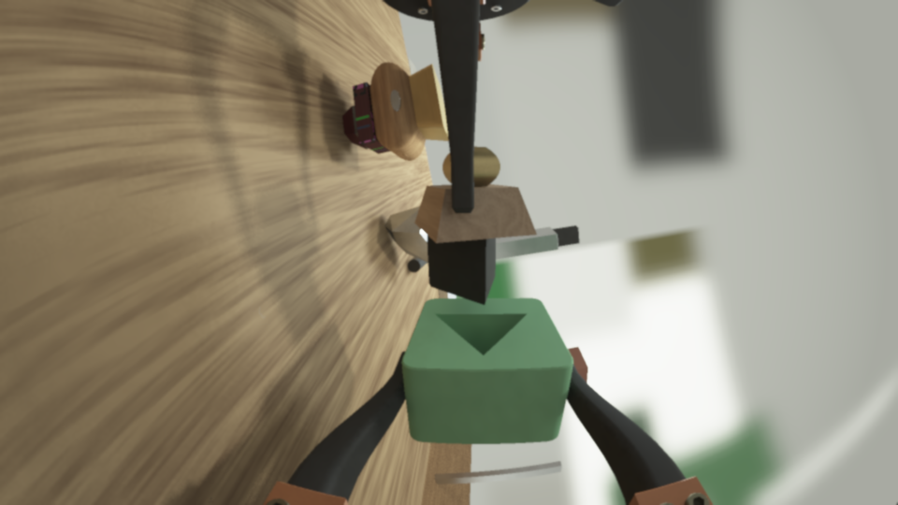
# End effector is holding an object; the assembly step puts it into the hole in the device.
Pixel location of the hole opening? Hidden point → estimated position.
(481, 325)

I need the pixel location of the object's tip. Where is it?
(469, 289)

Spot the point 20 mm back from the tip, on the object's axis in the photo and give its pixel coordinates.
(469, 245)

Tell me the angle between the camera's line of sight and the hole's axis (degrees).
65

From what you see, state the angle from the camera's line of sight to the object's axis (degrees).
69

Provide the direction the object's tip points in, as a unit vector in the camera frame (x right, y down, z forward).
[0.03, 0.97, 0.25]

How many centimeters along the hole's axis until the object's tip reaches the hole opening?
0.87 cm

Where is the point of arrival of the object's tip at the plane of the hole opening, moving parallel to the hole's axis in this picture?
(469, 307)

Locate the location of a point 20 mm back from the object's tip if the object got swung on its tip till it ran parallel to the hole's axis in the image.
(469, 244)

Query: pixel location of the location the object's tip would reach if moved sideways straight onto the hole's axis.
(482, 305)

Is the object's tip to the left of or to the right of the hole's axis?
left

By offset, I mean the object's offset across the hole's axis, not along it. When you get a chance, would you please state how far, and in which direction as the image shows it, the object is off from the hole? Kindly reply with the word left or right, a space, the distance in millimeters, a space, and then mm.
left 5.1 mm

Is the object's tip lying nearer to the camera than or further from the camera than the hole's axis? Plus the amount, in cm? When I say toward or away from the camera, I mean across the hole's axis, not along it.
1.86 cm further

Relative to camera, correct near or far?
Near

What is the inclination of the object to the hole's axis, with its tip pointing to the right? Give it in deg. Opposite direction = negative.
0

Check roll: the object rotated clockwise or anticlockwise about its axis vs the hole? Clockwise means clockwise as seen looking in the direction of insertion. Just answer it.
anticlockwise

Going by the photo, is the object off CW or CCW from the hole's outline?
It's off 20° CCW.
